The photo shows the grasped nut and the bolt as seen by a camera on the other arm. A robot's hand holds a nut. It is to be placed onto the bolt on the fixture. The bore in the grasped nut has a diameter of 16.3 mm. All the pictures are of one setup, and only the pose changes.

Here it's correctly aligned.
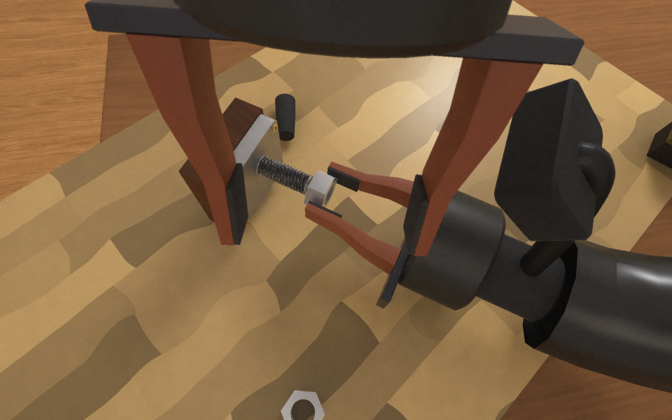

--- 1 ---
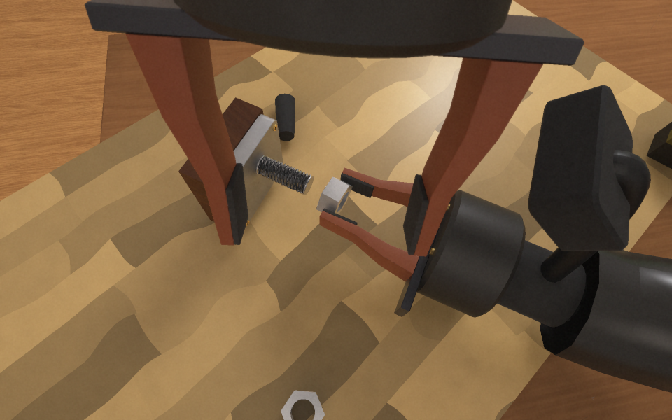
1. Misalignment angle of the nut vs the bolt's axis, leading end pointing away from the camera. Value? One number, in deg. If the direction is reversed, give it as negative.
2
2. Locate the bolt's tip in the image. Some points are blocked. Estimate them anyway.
(309, 185)
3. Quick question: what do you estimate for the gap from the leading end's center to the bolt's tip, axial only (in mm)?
14.5 mm

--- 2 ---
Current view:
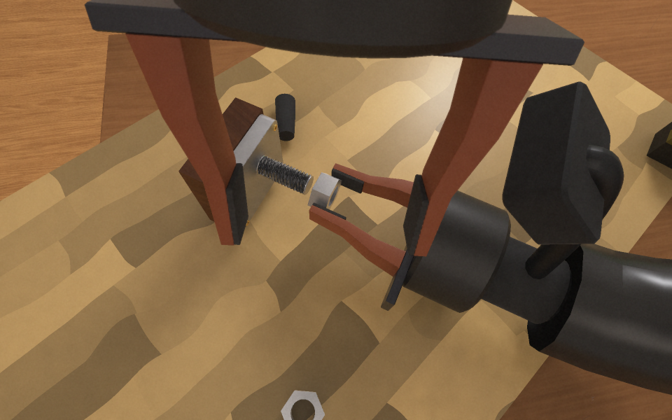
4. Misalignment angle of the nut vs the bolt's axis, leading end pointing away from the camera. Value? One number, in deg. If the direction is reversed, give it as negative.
0
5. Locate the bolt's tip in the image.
(309, 185)
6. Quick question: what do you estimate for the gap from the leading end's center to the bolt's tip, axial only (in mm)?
6.1 mm

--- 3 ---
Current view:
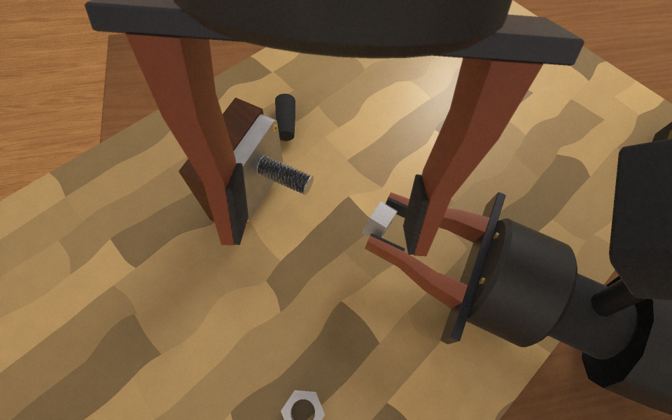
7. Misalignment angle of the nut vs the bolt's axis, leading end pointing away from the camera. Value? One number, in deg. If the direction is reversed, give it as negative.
3
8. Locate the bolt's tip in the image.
(309, 185)
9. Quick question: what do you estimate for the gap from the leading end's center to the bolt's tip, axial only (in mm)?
51.0 mm
